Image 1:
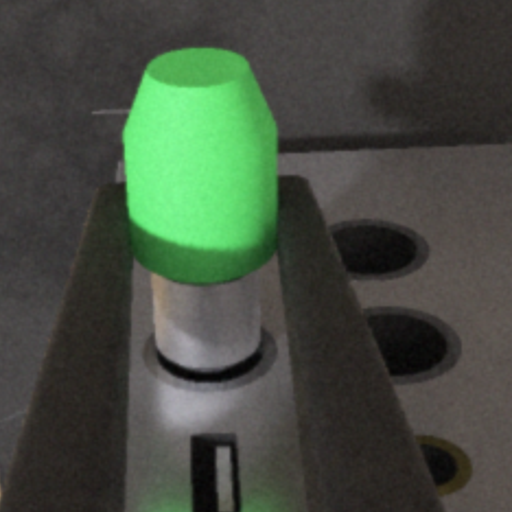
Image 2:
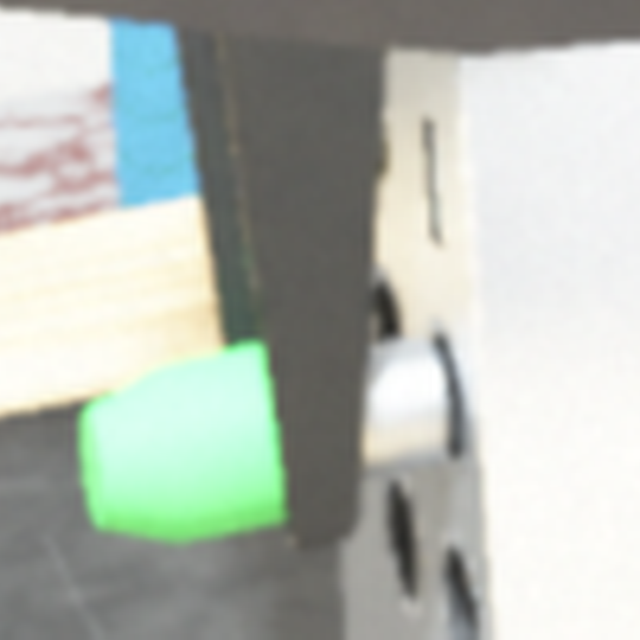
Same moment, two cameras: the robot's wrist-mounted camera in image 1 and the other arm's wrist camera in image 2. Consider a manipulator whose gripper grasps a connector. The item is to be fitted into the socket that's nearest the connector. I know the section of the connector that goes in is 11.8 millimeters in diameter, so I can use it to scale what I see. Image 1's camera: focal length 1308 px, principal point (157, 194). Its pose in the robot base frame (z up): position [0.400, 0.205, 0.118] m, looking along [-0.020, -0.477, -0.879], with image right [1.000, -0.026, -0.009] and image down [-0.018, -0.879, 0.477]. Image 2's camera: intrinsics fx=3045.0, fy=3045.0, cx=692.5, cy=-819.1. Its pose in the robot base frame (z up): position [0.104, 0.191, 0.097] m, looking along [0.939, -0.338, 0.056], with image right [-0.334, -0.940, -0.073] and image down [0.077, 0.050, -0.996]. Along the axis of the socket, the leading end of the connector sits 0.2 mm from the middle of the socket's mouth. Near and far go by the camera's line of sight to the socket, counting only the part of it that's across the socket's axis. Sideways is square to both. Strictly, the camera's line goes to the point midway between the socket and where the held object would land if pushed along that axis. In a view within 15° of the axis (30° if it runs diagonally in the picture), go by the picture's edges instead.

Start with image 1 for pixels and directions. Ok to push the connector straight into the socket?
Yes. It's lined up and straight, so slide it straight in.
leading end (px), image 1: (208, 350)
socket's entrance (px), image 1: (209, 351)
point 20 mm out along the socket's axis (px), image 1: (203, 196)
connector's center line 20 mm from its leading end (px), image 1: (202, 194)
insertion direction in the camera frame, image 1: [0.05, 0.88, 0.48]
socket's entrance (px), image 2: (447, 395)
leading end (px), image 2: (445, 396)
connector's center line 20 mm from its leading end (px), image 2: (245, 437)
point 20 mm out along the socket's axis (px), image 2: (247, 436)
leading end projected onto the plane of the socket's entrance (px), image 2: (447, 396)
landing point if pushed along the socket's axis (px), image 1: (208, 351)
